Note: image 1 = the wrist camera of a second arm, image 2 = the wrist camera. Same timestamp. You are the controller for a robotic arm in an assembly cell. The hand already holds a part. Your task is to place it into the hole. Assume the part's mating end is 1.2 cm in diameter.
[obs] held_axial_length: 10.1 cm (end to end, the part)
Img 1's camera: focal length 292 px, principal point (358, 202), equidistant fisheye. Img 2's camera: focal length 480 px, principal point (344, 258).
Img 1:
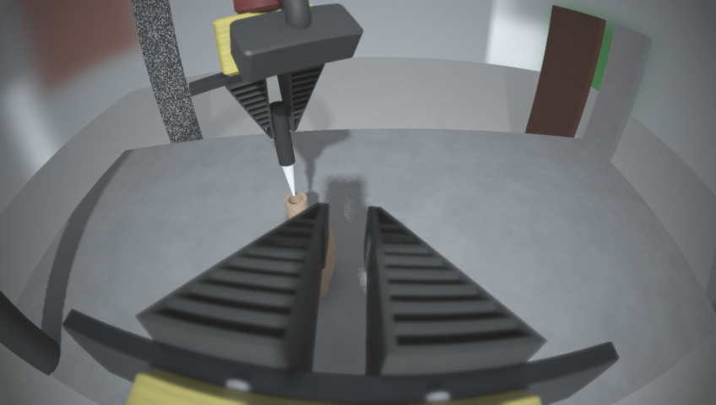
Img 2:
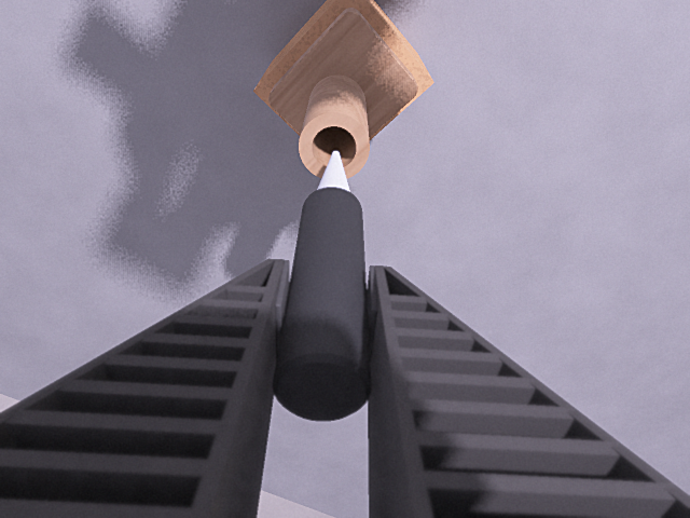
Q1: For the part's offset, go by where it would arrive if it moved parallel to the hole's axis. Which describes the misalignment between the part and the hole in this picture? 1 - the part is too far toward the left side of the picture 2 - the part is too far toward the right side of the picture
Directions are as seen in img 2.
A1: 2
